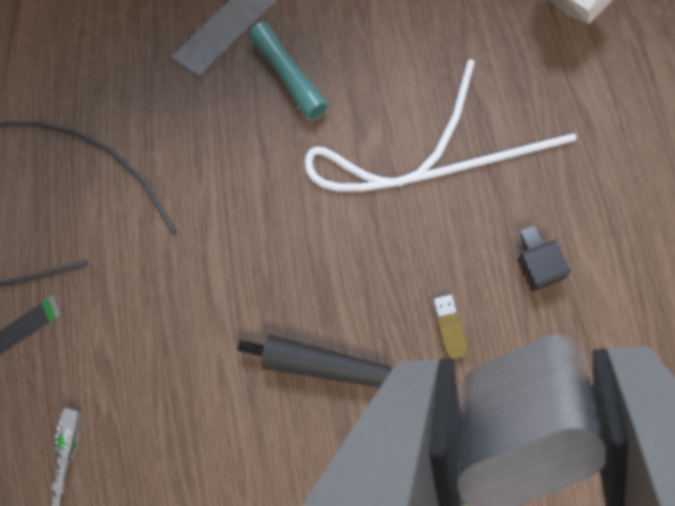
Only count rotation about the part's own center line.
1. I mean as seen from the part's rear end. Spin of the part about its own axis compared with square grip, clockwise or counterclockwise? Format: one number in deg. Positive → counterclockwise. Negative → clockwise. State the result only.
24

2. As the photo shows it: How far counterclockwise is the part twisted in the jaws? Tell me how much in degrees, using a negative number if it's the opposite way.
24

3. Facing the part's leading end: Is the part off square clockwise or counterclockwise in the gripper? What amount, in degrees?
24° clockwise
